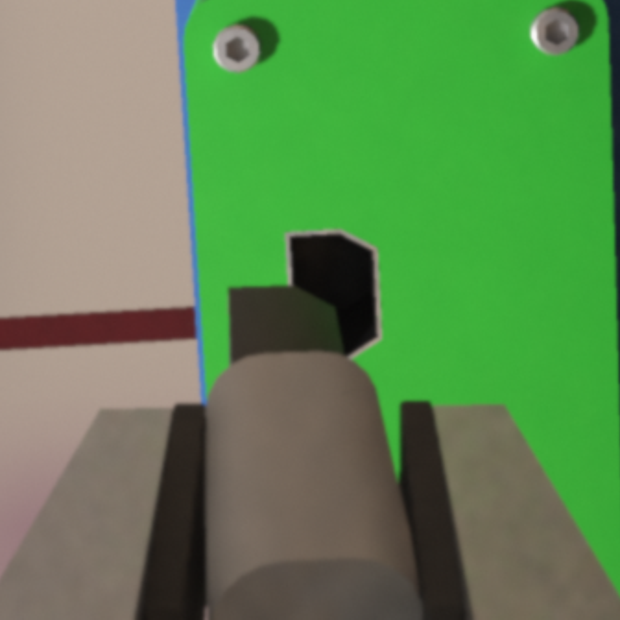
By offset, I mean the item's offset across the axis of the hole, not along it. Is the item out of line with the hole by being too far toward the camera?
Yes

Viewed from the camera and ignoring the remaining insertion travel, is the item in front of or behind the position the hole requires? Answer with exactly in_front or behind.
in_front

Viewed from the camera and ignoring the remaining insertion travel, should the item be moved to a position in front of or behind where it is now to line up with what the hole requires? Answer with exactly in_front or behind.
behind

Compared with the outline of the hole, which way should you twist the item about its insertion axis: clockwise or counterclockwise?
Twist it counterclockwise.

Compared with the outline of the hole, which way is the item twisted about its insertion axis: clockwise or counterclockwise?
It's twisted clockwise.

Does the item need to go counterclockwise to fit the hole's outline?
Yes

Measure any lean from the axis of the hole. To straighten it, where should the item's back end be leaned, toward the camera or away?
It should be leaned toward the camera.

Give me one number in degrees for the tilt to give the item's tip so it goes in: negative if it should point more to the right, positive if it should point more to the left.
-3°

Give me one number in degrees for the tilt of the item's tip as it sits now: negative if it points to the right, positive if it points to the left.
+3°

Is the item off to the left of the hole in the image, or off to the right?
It's off to the left.
